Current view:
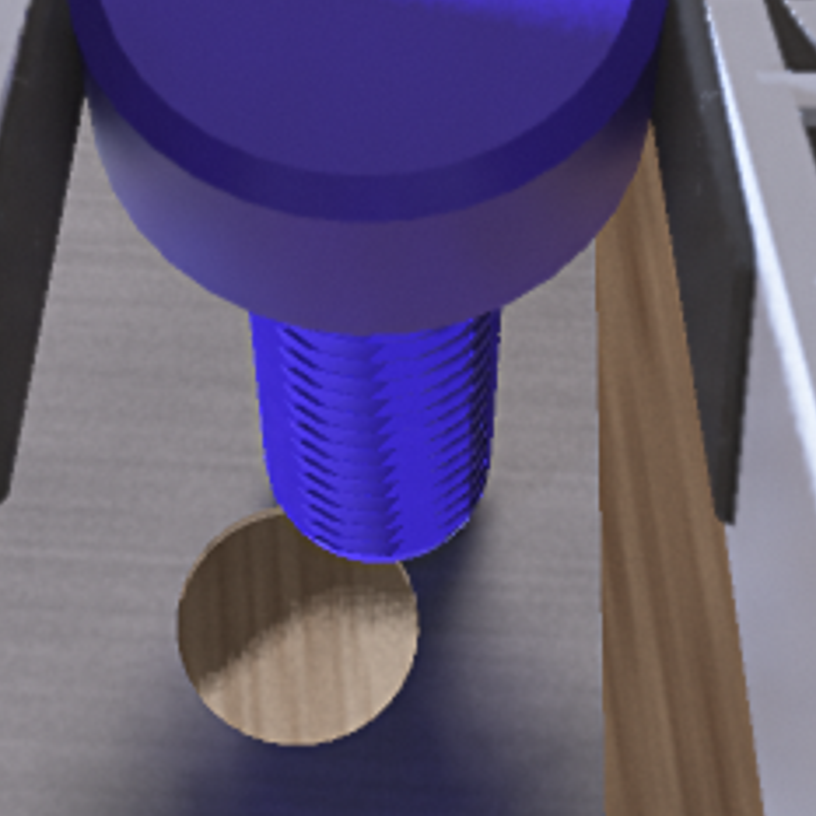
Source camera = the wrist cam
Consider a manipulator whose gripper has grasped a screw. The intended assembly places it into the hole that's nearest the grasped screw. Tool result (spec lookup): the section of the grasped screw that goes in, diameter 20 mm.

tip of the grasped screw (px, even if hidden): [379, 455]
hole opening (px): [297, 621]
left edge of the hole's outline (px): [176, 620]
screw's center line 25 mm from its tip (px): [375, 330]
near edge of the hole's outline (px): [295, 744]
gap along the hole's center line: 2.8 mm
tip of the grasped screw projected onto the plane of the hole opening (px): [378, 469]
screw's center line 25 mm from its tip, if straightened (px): [382, 317]
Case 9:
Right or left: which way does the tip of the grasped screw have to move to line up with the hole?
left
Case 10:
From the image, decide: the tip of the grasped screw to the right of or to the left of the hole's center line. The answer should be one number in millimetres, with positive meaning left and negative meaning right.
-7.0
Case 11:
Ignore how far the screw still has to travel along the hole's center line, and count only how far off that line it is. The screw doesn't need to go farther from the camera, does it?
No, it doesn't.
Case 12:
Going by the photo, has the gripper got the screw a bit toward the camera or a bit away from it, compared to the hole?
A bit away from the camera, 13.5 mm.
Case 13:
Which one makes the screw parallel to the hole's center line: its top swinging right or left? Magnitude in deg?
1 degree right
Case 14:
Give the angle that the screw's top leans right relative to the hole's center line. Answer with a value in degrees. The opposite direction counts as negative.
-1
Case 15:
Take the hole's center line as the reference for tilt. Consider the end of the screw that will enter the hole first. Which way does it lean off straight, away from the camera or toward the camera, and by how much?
Away from the camera, 3°
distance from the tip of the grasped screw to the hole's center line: 15.2 mm
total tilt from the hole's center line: 3 degrees
